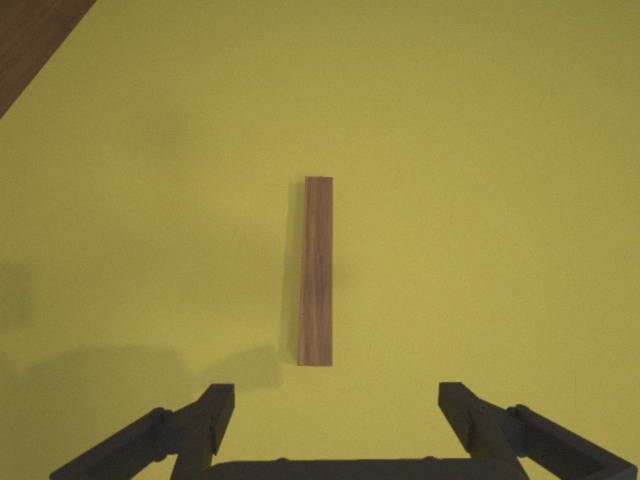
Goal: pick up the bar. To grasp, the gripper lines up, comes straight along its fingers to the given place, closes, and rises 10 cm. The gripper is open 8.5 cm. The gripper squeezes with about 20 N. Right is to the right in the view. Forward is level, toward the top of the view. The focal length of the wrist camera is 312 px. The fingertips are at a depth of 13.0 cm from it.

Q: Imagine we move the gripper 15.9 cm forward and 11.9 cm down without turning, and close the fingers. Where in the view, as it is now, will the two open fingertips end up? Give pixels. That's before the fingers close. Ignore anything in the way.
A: [280, 201] and [368, 201]

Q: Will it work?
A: Yes.

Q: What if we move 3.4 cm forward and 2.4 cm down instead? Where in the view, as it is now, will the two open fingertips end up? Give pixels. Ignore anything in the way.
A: [252, 319] and [412, 319]

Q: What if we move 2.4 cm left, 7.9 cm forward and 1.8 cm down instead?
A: [214, 237] and [364, 237]

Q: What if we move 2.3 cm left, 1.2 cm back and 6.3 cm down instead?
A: [217, 410] and [362, 409]

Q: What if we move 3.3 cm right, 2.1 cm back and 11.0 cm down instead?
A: [314, 416] and [431, 415]
